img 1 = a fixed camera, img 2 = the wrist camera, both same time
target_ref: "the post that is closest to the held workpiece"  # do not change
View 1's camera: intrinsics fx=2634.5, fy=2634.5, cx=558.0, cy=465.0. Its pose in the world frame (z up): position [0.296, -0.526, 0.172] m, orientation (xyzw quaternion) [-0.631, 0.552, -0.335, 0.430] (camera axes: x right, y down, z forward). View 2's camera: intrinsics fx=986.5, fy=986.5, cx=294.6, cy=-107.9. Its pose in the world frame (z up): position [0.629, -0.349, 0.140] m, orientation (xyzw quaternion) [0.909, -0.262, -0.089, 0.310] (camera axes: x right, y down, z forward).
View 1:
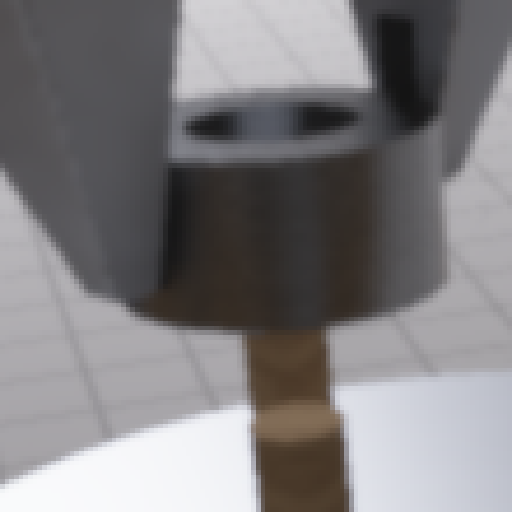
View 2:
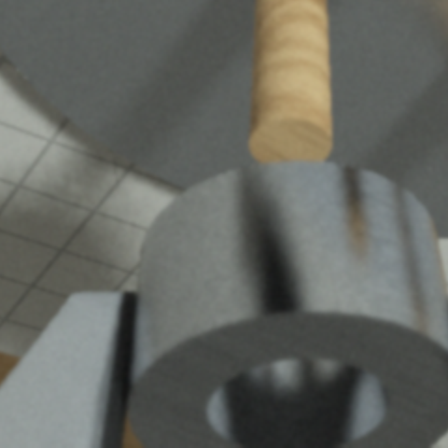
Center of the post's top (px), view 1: [296, 421]
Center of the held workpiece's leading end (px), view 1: [285, 286]
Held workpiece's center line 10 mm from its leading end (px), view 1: [278, 200]
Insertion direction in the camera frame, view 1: [0.05, 0.91, 0.41]
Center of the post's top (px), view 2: [290, 145]
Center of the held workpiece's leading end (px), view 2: [289, 257]
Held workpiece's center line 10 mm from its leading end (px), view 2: [294, 331]
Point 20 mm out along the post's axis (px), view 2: [289, 277]
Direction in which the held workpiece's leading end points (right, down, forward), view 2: [-0.06, -0.58, 0.82]
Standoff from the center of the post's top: 17 mm
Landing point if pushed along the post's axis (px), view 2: [290, 147]
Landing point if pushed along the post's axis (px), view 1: [299, 422]
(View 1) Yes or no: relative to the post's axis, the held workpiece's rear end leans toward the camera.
No
